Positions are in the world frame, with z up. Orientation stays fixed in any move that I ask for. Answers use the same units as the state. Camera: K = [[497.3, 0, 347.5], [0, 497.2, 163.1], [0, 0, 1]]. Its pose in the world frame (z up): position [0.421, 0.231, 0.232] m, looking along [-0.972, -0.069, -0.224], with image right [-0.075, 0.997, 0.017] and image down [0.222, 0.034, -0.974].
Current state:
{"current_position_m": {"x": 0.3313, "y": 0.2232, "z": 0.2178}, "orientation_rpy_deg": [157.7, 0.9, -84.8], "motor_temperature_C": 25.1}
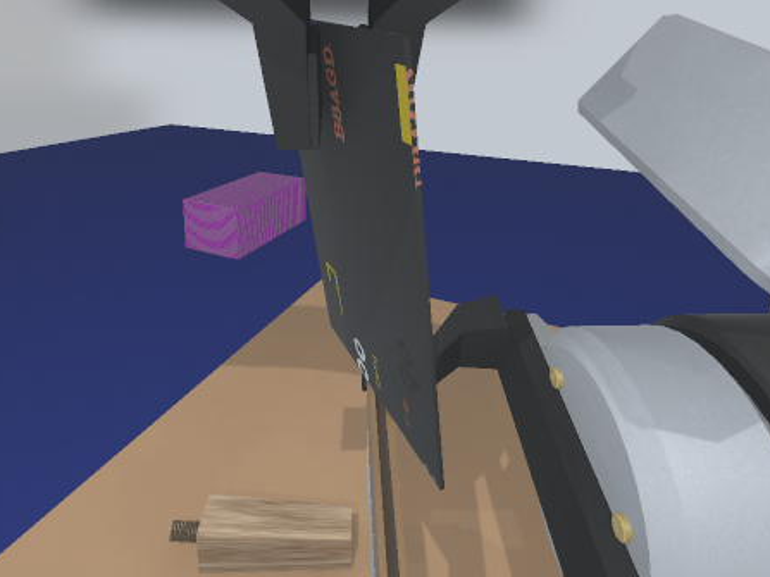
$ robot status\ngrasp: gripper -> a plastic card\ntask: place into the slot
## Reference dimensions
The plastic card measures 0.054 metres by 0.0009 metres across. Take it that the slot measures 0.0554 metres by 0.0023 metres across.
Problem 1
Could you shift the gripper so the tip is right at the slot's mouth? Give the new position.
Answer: {"x": 0.3394, "y": 0.2251, "z": 0.2107}

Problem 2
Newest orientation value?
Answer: [157.7, 0.9, -84.8]
